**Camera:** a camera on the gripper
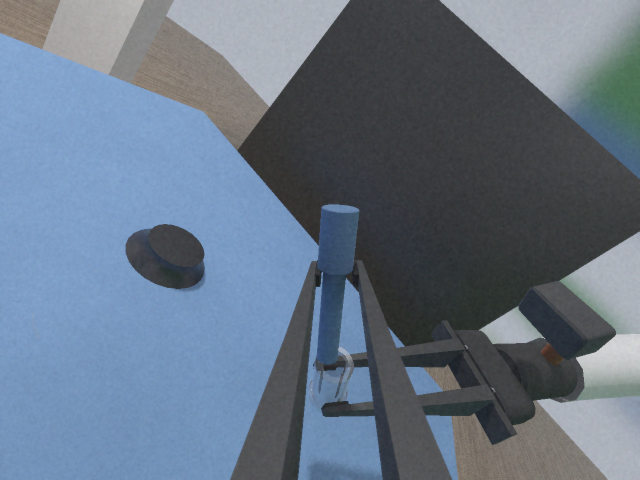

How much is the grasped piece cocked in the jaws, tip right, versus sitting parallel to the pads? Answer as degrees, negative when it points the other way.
-5.7

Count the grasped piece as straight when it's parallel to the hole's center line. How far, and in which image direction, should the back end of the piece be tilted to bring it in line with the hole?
5.3° to the right

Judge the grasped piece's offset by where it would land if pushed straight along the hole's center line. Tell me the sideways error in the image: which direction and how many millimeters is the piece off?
Left, 4.8 mm

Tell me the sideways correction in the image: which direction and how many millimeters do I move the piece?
Right, 4.8 mm

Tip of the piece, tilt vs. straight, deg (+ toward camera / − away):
22.7°
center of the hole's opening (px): [334, 363]
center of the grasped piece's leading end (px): [327, 358]
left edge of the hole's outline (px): [322, 360]
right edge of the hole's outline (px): [346, 366]
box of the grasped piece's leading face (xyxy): [318, 352, 335, 364]
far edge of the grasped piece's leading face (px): [328, 352]
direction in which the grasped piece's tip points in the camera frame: [-0.07, 0.95, 0.29]
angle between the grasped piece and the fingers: 95.3°
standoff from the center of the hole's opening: 3.9 mm
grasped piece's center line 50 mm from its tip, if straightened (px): [337, 305]
